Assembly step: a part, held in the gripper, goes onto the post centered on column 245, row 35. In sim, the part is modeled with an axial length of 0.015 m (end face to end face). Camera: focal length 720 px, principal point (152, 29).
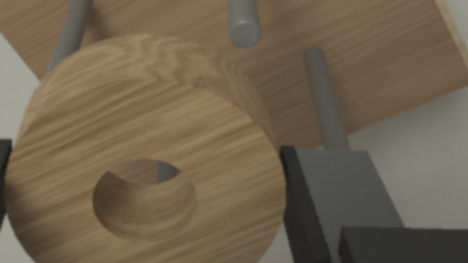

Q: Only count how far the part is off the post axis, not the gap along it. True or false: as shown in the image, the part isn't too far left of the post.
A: False

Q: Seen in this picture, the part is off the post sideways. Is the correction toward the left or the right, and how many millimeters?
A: Toward the right, 18.5 mm

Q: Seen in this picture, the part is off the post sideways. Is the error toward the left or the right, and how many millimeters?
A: Toward the left, 18.5 mm

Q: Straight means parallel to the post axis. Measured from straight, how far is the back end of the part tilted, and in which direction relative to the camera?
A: 4.4°, toward the camera

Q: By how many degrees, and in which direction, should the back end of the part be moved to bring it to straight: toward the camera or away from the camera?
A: 4.4°, away from the camera

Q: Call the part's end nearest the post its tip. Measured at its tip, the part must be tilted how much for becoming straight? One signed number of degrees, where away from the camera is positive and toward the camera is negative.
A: -4.4°

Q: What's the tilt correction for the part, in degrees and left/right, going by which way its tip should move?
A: 3.2° right

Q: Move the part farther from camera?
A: No
